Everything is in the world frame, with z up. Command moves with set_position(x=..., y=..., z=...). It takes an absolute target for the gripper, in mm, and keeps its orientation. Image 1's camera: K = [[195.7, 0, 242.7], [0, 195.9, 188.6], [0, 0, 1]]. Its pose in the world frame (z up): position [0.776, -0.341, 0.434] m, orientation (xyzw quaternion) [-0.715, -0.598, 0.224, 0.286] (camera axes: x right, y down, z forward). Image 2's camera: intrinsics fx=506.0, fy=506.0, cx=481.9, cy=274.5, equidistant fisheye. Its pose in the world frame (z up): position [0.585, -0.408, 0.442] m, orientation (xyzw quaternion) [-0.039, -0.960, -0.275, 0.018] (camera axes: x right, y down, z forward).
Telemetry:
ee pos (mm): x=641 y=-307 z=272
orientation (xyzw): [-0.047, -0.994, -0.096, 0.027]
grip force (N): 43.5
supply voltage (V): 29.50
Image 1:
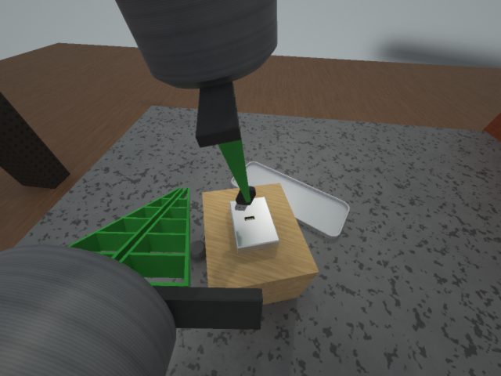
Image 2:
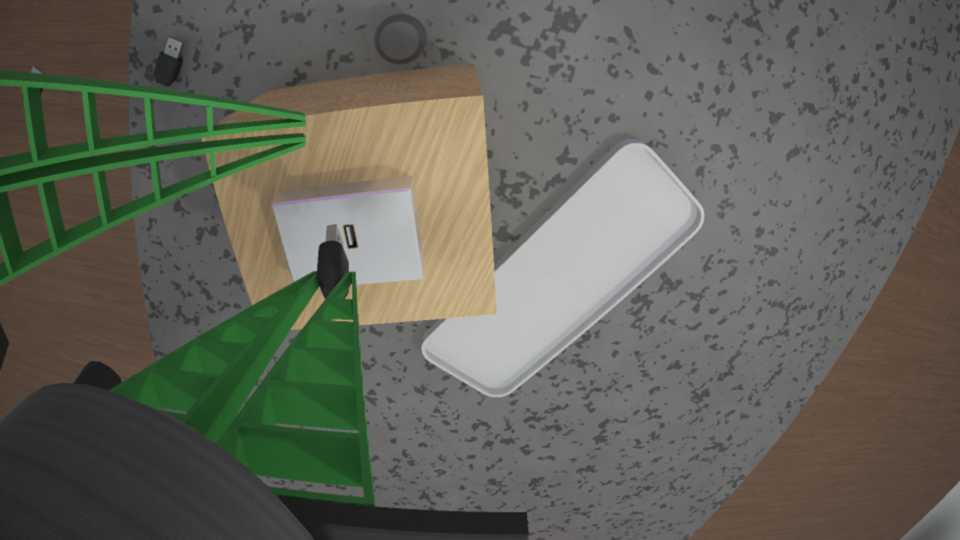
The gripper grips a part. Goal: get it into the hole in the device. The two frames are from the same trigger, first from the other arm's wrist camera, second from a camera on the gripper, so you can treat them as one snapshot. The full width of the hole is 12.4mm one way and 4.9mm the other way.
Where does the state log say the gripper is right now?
x=641 y=-307 z=272
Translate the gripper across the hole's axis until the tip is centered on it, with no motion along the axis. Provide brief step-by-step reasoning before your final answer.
Now at x=641 y=-307 z=272
Move by x=-1 y=13 z=0
x: 641 - 1 = 640
y: -307 + 13 = -294
z: 272 + 0 = 272
Final answer: set_position(x=640, y=-294, z=272)
